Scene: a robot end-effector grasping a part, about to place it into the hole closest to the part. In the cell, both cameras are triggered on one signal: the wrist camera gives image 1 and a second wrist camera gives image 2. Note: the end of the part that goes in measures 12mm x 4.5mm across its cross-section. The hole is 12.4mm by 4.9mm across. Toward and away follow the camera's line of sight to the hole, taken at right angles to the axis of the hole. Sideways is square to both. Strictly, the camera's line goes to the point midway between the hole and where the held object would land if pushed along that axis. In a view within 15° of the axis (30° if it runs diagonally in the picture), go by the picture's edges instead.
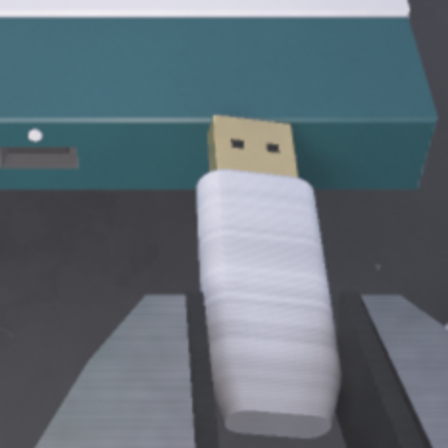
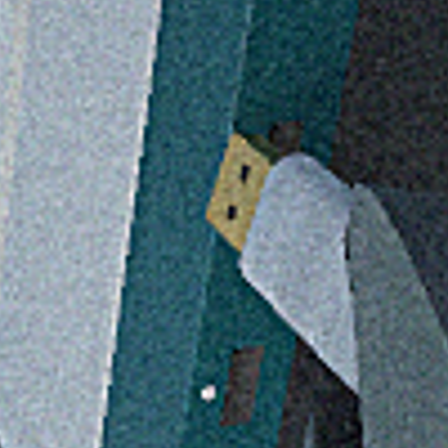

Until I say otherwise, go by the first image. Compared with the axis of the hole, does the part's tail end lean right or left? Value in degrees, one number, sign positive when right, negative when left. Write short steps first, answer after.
Leading end at [248, 128]
30 mm back along its center line: [265, 293]
If it were straight, that would be at [264, 291]
The difference has a component of 0.2 px right
At about 7.74 px/mm, that's 0.2 / 7.74 = 0.0 mm
Its tail end leans asin(0.0 / 30) = 0° that way
Answer: 0
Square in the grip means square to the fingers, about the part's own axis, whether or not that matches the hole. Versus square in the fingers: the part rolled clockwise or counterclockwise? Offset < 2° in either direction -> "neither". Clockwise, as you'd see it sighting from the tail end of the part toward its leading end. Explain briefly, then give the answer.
Across its leading end, its midline runs from [210, 124] to [287, 133]
Square in the fingers, that would run from [209, 129] to [288, 128]
So it's rolled about 10° clockwise
Answer: Clockwise
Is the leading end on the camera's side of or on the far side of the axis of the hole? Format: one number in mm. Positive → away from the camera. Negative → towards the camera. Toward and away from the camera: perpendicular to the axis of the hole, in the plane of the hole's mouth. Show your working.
The first image: leading end at [248, 128], hole at [249, 157]
The second image: leading end at [232, 175], hole at [280, 166]
Let g be the gap along the axis, d the offset away from the first image's camera, and s the offset to the right in the first image
s ≈ 0.4 mm
In the first image it looks -4.4 mm out along the axis: 0.73 g + 0.69 d = -4.4
In the second image it looks 4.9 mm across the axis (down is positive): -0.7 d - 0.71 s = 4.9
Solving: g = 1.0 mm, d = -7.4 mm
Answer: -7.4
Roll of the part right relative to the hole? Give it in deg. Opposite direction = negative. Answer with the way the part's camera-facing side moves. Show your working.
Across its leading end, its midline runs from [210, 124] to [287, 133]
Matched to the hole, that would run from [209, 129] to [288, 128]
So it's rolled about 10° right
Answer: 10
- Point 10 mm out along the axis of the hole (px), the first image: [253, 206]
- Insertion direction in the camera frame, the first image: [0.00, -0.70, 0.72]
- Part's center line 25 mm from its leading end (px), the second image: [334, 268]
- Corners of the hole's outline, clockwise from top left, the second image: [271, 122], [304, 121], [288, 208], [256, 210]
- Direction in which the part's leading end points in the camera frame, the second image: [-0.47, -0.32, 0.82]
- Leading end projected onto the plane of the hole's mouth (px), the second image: [229, 173]
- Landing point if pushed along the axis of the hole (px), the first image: [248, 124]
